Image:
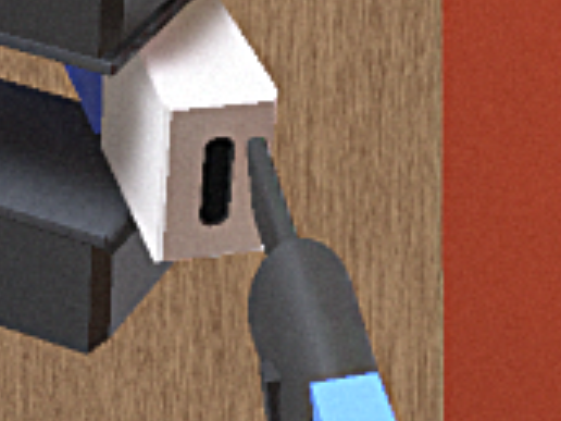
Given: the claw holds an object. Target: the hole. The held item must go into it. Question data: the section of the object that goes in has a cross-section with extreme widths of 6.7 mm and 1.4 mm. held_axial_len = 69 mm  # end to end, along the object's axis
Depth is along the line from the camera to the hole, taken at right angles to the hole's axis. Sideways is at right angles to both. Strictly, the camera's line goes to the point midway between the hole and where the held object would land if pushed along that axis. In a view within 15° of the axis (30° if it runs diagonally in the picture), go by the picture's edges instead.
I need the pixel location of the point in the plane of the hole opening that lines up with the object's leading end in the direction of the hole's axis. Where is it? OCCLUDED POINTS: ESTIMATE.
(239, 142)

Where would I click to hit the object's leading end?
(258, 175)

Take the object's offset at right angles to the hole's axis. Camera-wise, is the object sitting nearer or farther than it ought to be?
nearer

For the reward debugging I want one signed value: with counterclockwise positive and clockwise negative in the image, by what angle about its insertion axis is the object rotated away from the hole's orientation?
9°

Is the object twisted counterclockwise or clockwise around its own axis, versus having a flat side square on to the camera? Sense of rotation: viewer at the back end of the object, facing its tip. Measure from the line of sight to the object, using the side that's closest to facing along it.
clockwise

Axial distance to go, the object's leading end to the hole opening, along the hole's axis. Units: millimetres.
5 mm

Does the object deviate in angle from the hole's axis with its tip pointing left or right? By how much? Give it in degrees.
right, 7°

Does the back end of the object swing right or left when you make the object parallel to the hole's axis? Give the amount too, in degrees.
right, 7°

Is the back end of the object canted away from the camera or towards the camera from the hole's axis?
towards

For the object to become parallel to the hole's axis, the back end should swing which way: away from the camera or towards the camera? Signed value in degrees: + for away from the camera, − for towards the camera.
4

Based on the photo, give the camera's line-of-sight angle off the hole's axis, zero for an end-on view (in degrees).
37°

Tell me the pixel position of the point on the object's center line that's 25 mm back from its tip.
(329, 398)
